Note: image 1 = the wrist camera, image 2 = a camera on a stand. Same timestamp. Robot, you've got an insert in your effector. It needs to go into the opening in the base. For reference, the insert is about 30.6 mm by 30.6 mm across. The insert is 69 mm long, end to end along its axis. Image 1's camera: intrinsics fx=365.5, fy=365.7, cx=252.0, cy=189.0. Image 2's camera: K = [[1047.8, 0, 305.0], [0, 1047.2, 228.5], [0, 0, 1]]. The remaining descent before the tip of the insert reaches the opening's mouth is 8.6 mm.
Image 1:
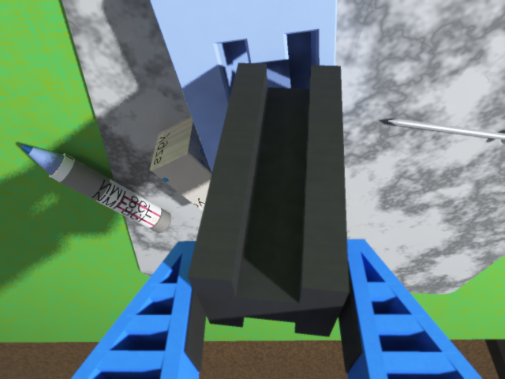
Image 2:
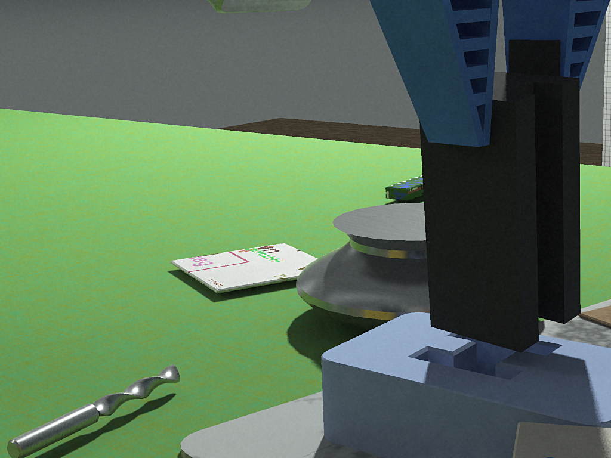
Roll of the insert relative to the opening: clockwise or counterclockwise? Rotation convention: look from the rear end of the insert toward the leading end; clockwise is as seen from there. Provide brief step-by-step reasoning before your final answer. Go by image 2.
Across its leading end, its midline runs from (462, 308) to (551, 332)
Matched to the opening, that would run from (459, 310) to (554, 330)
So it's rolled about 6° clockwise
=> Clockwise
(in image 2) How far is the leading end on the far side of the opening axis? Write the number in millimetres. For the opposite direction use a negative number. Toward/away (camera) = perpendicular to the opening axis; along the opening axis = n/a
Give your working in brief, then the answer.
Image 2: leading end at (505, 320), opening at (485, 350)
Image 1: leading end at (287, 104), opening at (270, 81)
Let g be the gap along the axis, d the offset away from image 2's camera, and s the offset to the right in image 2
s ≈ 5.6 mm
In image 2 it looks 8.9 mm out along the axis: 0.94 g + 0.34 d = 8.9
In image 1 it looks 5.2 mm across the axis (right is positive): 0.83 d + 0.55 s = 5.2
Solving: g = 8.5 mm, d = 2.6 mm
=> +2.6
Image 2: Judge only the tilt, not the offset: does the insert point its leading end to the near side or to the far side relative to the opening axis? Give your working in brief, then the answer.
Leading end at (505, 320)
50 mm back along its center line: (500, 152)
If it were straight, that would be at (506, 148)
The difference has a component of 3.1 px to the near side
At about 0.58 px/mm, that's 3.1 / 0.58 = 5.3 mm
Its rear end leans asin(5.3 / 50) = 6° that way, so its leading end points to the far side
=> Far side
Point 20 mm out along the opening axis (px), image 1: (271, 120)
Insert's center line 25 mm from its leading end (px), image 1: (281, 161)
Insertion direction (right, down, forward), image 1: [0.01, -0.79, 0.62]
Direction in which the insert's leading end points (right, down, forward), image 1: [0.12, -0.80, 0.58]
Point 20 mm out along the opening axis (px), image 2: (485, 284)
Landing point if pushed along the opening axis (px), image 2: (505, 348)
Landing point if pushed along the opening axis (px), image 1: (286, 88)
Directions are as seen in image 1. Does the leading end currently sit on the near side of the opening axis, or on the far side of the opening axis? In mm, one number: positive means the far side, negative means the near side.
+3.4
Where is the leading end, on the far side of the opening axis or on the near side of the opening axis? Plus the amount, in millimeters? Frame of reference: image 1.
3.4 mm to the far side
